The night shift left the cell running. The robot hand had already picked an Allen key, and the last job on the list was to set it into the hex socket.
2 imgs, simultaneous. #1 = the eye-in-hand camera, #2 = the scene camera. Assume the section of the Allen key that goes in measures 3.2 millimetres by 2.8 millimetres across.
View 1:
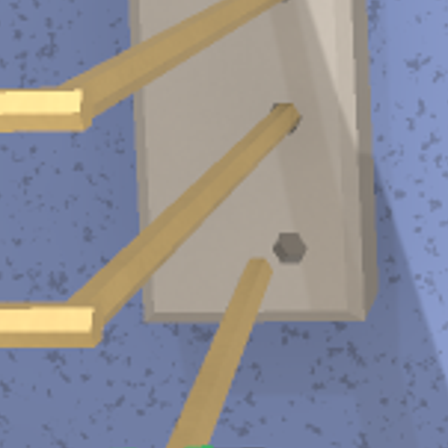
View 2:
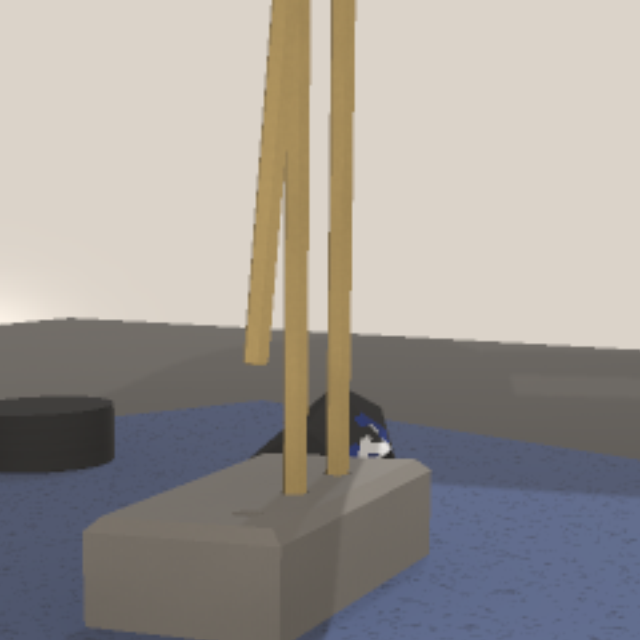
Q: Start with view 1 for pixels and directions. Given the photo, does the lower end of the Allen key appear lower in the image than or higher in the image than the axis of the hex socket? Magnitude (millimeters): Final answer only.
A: 2.3 mm higher
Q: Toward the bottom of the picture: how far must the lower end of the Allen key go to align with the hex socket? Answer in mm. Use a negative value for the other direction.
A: 2.3
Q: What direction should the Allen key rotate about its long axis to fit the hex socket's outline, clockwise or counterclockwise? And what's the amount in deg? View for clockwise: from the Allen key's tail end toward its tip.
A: 0°
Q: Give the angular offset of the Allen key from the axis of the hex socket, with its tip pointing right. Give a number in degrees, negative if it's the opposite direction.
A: -5
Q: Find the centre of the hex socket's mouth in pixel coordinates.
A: (289, 248)
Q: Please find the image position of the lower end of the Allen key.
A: (258, 270)
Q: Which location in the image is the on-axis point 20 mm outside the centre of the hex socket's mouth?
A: (254, 298)
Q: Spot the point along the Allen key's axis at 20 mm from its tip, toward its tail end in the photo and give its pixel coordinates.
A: (234, 329)
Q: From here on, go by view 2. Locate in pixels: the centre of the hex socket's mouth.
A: (247, 513)
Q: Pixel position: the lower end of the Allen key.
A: (255, 363)
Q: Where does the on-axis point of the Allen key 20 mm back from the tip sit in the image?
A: (269, 191)
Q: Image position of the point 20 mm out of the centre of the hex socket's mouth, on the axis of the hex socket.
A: (247, 348)
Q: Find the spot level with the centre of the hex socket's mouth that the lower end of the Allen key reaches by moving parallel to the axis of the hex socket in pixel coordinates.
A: (255, 510)
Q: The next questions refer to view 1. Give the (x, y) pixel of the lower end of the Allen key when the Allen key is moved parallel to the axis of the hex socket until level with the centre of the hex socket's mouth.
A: (289, 228)
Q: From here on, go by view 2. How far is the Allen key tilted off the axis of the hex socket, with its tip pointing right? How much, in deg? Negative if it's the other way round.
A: -5
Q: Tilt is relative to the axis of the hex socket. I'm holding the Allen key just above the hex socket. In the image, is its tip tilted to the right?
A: No
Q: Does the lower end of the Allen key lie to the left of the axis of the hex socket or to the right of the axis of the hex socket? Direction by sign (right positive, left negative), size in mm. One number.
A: 1.0
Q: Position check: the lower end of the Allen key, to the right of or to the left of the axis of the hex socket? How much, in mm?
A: 1.0 mm right
